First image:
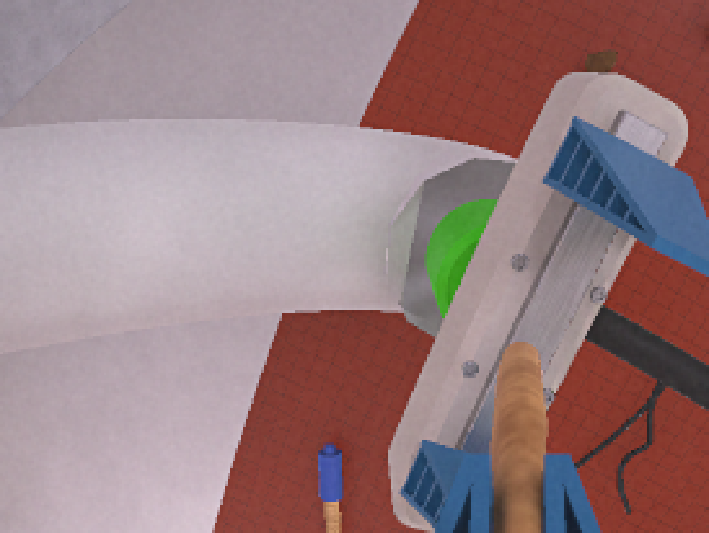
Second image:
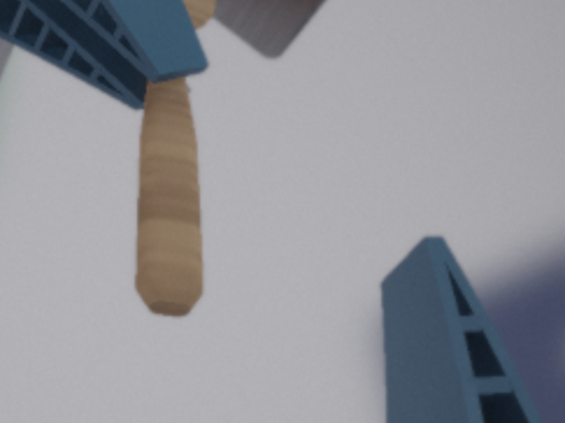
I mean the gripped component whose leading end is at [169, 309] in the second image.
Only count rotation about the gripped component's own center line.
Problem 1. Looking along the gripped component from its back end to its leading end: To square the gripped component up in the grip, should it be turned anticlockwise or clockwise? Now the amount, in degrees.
anticlockwise, 14 deg

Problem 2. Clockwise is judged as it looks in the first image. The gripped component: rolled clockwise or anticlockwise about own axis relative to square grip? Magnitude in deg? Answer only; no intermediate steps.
clockwise, 14 deg

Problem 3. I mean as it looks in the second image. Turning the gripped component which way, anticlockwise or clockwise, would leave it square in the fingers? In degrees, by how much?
clockwise, 14 deg

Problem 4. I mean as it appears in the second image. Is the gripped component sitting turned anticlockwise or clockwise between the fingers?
anticlockwise

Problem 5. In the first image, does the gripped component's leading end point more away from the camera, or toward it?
away
